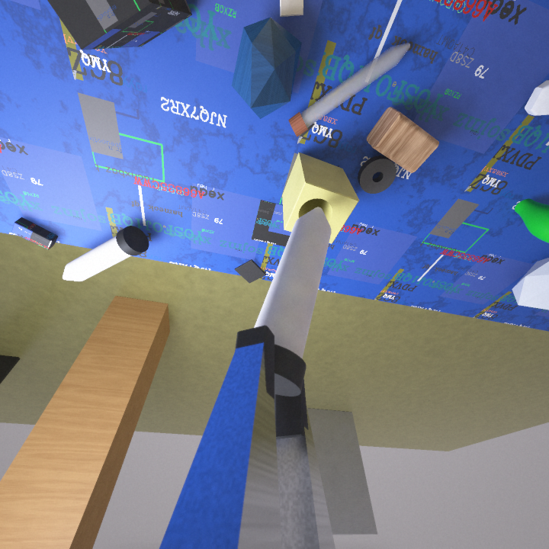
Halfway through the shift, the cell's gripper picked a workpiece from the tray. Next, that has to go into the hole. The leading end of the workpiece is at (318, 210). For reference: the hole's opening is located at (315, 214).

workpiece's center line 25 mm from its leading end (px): (312, 230)
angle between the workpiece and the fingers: 17.9°
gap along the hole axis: 7.0 mm
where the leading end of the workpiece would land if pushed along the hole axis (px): (317, 206)
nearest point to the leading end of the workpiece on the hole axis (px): (316, 218)
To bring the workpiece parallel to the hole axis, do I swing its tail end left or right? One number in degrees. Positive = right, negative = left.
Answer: 17.9
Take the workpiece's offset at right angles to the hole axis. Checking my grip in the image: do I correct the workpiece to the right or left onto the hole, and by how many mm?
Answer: Left, 2.9 mm
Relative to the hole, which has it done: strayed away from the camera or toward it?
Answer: toward
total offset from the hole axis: 7.1 mm
